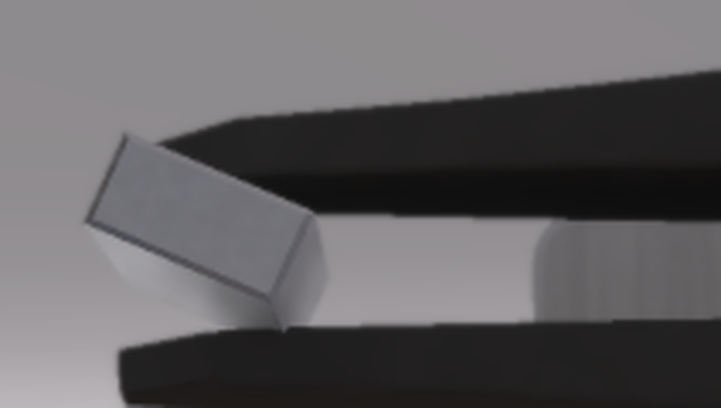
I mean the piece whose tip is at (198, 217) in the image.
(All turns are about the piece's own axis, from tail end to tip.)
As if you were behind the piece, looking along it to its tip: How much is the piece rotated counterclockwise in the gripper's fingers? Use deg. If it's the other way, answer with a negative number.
+26
